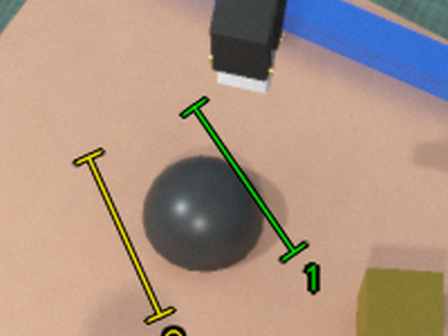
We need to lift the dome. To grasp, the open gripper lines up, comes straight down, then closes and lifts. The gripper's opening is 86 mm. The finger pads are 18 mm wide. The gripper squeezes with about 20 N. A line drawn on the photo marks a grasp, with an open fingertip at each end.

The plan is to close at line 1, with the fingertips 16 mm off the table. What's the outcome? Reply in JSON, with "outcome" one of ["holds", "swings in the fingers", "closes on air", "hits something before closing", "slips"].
{"outcome": "slips"}
